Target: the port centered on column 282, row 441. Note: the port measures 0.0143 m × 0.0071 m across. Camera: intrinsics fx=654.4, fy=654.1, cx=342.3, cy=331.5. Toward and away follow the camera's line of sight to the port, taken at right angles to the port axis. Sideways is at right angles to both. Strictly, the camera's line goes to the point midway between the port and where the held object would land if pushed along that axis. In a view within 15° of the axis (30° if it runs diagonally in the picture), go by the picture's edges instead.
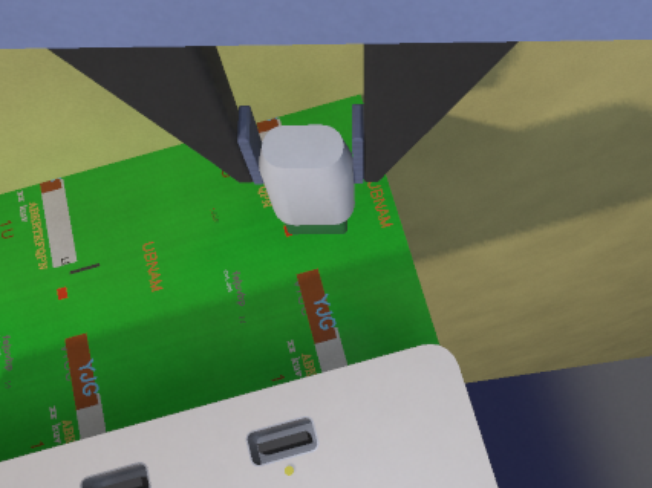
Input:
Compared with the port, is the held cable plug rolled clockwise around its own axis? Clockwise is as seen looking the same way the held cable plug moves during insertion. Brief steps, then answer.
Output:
Across its tip, its midline runs from x=287, y=221 to x=347, y=221
Matched to the port, that would run from x=288, y=229 to x=346, y=213
So it's rolled about 16° clockwise
So: yes

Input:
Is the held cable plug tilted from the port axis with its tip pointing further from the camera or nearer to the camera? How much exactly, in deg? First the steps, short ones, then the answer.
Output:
If it were straight, the held cable plug would be seen about 25° from end-on
It's seen about 21° from end-on
Its back end leans 25 - 21 = 4° nearer to the camera, so its tip points further from the camera
So: further, 4 degrees

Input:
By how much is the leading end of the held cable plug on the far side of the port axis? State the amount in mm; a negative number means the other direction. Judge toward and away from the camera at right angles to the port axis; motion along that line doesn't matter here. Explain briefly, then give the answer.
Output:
Tip at x=317, y=221, port at x=282, y=441
Gap along the axis ≈ 2.6 mm
Pushed straight in, it lands at x=318, y=225
Its miss has a component of 173.5 px further from the camera
Scale that way ≈ 4.34 px/mm
Offset = 173.5 / 4.34 = 40.0 mm
So: 40.0
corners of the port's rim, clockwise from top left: x=246, y=434, x=310, y=416, x=318, y=448, x=253, y=466
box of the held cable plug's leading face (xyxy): [287, 207, 347, 234]
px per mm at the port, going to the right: 4.8
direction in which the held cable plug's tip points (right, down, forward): [0.03, 0.19, 0.98]
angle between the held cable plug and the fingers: 0 degrees
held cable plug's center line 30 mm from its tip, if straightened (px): x=299, y=153
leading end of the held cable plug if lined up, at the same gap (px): x=280, y=440
